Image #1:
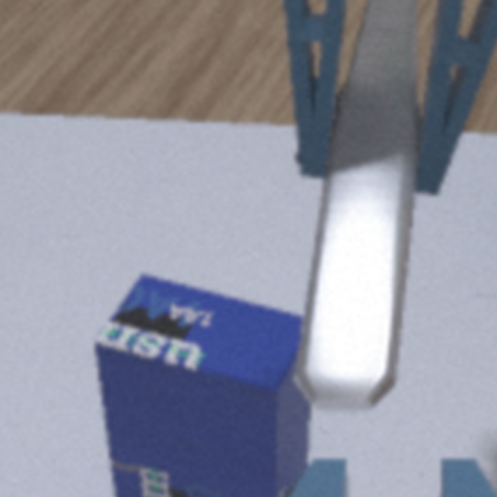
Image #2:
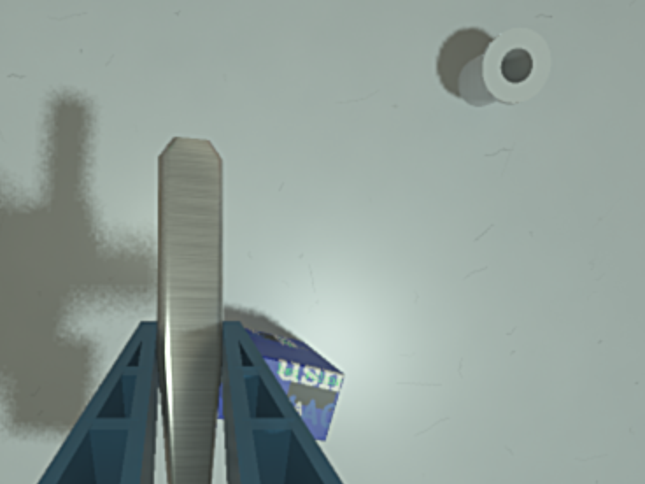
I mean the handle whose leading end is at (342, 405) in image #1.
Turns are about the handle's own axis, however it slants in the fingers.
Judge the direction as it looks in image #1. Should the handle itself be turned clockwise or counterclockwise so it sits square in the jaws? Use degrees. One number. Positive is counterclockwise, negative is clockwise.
-14
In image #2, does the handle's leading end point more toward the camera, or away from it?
away
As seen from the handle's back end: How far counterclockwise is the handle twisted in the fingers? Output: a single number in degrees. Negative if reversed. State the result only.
-14
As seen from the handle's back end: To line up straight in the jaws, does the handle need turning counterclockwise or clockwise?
counterclockwise
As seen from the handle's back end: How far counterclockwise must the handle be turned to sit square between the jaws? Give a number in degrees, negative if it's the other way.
14
